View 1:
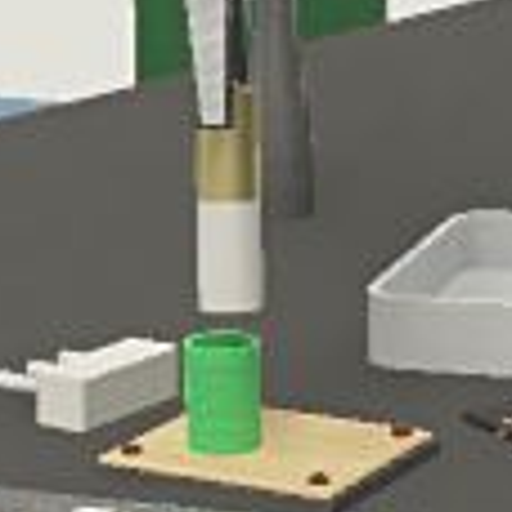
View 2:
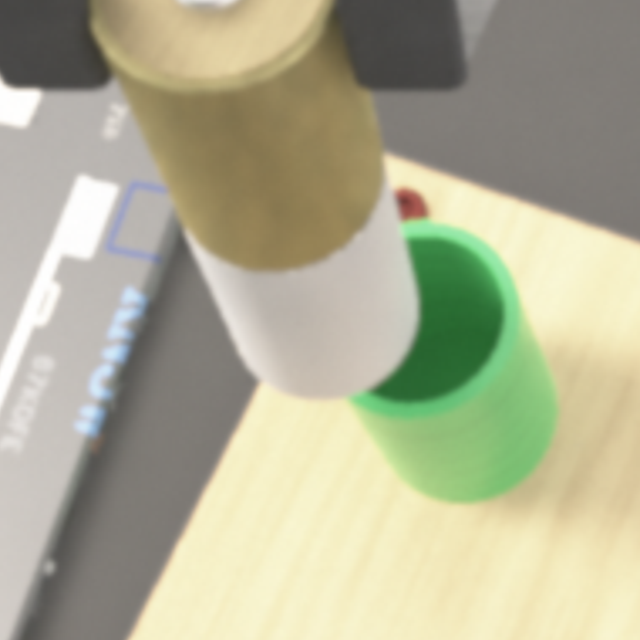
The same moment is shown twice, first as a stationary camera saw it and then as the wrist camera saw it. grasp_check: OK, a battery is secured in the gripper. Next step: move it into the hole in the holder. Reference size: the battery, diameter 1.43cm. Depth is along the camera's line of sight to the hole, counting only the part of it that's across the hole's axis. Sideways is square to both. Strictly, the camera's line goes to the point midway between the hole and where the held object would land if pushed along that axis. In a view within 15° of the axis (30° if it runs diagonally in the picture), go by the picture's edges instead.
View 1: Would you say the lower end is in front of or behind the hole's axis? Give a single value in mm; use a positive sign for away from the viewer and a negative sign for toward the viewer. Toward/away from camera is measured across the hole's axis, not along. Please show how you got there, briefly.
View 1: lower end at (231, 309), hole at (221, 341)
View 2: lower end at (327, 315), hole at (417, 317)
Let g be the gap along the axis, d the offset away from view 1's camera, and s the offset to the right in view 1
s ≈ 2.2 mm
In view 1 it looks 7.1 mm out along the axis: 0.97 g + 0.25 d = 7.1
In view 2 it looks -6.1 mm across the axis (right is positive): 0.94 d - 0.35 s = -6.1
Solving: g = 8.8 mm, d = -5.7 mm
Answer: -5.7
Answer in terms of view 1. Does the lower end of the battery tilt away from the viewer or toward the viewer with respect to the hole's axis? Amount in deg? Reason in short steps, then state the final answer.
If it were straight, the battery would be seen about 76° from end-on
It's seen about 82° from end-on
Its top leans 82 - 76 = 6° away from the viewer, so its lower end points toward the viewer
Answer: toward, 6 degrees
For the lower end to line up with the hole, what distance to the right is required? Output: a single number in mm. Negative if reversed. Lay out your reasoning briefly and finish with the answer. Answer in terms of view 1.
Lower end at (231, 309), hole at (221, 341)
Gap along the axis ≈ 8.8 mm
Pushed straight in, it lands at (231, 347)
Its miss has a component of 9.8 px to the right
Scale that way ≈ 4.43 px/mm
Offset = 9.8 / 4.43 = 2.2 mm
Answer: -2.2
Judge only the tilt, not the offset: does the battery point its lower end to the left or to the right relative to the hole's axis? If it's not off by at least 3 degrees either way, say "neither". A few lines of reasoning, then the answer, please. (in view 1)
Lower end at (231, 309)
30 mm back along its center line: (228, 176)
If it were straight, that would be at (228, 178)
The difference has a component of 0.0 px to the left
At about 4.46 px/mm, that's 0.0 / 4.46 = 0.0 mm
Its top leans asin(0.0 / 30) = 0° that way
Answer: neither
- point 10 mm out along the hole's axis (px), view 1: (221, 298)
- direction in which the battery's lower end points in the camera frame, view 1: [0.02, 1.00, -0.03]
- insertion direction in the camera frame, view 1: [0.02, 1.00, 0.08]
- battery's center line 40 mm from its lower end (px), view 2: (242, 64)
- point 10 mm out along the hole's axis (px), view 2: (393, 270)
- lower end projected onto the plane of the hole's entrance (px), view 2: (351, 354)
